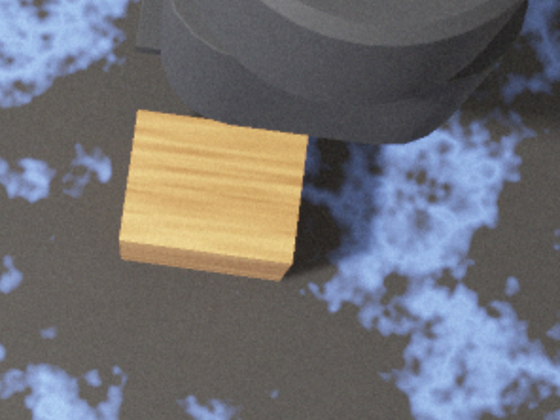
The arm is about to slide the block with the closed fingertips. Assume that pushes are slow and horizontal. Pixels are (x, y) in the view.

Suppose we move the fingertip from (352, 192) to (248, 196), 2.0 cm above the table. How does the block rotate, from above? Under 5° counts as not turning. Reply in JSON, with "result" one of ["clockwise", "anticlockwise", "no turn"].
{"result": "no turn"}
